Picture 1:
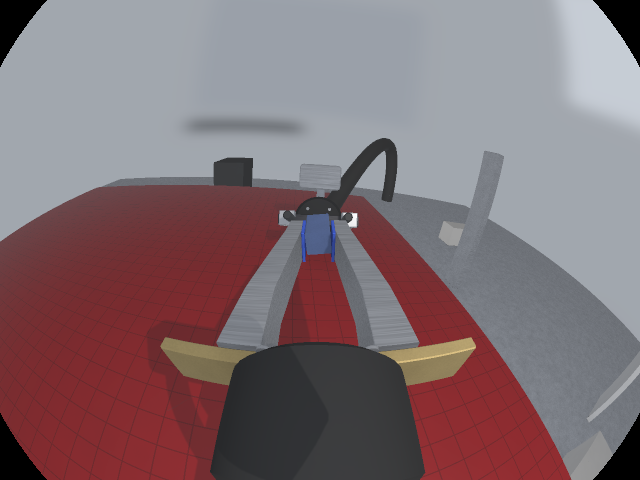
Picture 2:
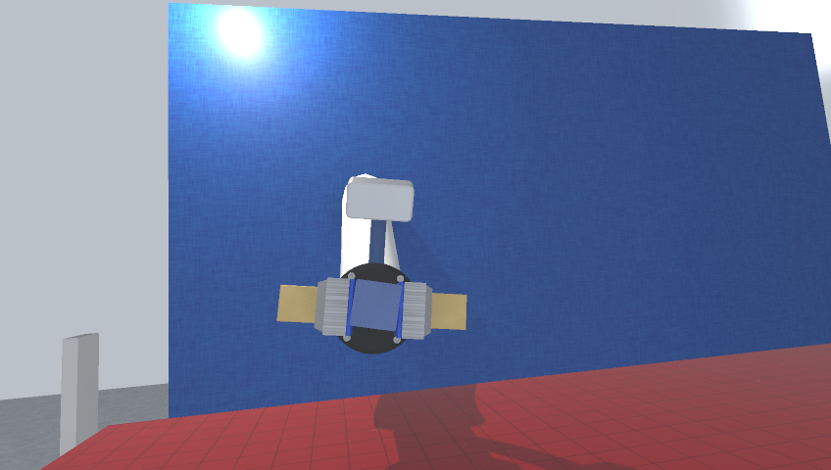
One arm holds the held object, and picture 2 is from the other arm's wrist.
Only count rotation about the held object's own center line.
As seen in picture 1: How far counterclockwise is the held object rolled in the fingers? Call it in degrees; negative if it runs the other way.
5
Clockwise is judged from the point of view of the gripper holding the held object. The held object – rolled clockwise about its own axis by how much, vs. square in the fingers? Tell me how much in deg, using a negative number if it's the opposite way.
-5
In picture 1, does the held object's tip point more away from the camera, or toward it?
Away
